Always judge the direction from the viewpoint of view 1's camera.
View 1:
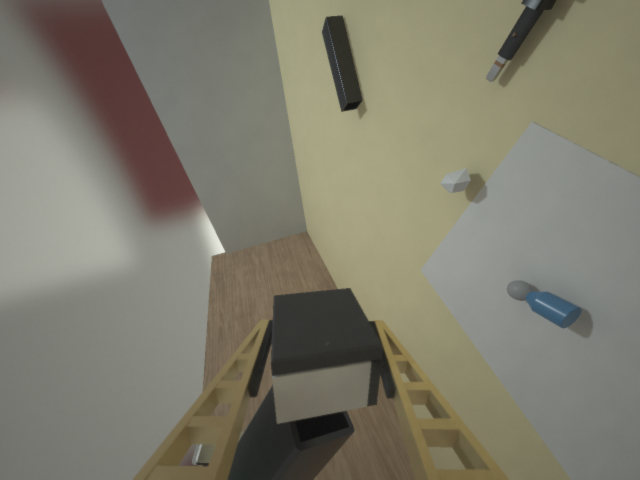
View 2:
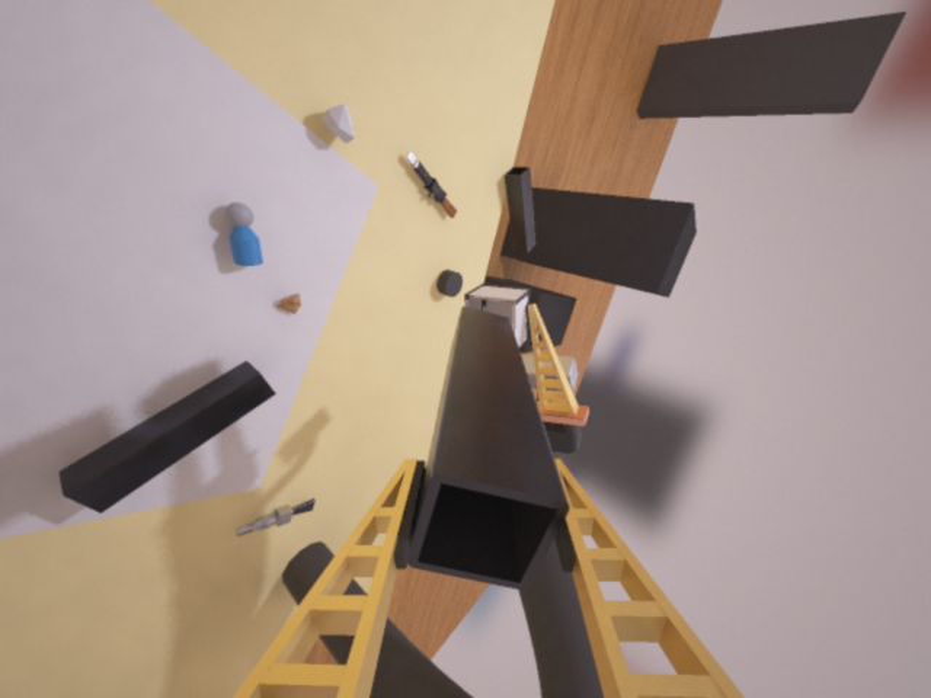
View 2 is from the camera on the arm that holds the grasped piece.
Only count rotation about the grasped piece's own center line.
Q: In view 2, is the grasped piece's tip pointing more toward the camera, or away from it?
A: away

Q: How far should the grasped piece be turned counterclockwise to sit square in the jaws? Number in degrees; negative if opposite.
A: -16

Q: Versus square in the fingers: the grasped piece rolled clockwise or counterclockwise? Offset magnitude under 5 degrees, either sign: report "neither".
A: counterclockwise
